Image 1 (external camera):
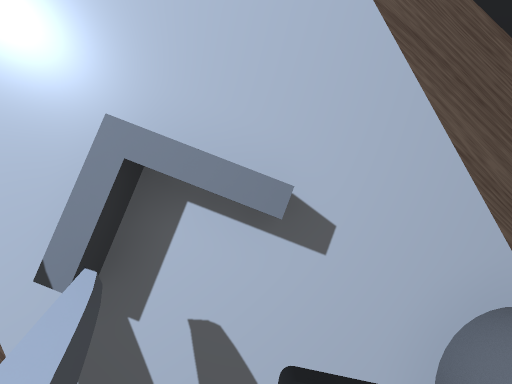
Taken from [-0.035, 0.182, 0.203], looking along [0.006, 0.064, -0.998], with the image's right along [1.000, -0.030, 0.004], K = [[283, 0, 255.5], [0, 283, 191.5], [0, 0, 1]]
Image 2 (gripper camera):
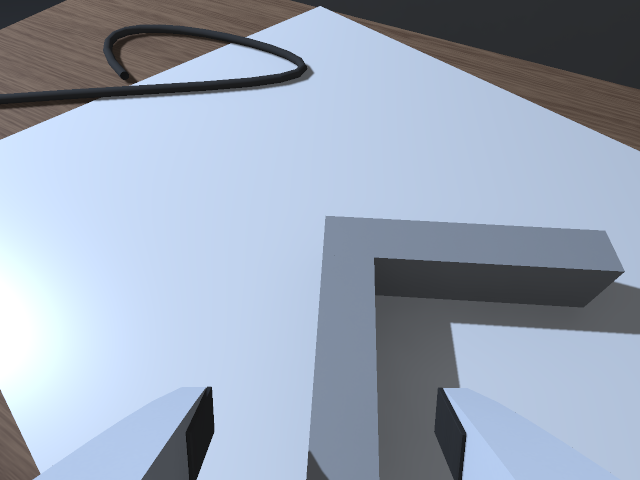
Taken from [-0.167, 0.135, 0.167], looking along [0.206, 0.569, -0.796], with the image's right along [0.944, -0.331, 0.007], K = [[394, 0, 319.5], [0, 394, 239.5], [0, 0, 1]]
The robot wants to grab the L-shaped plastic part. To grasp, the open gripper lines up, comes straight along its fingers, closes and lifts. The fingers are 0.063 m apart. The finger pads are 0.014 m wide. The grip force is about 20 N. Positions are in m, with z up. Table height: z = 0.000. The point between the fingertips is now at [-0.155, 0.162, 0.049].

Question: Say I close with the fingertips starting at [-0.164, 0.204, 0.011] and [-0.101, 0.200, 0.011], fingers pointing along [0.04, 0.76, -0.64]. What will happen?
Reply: It's held firmly, and lifts cleanly.
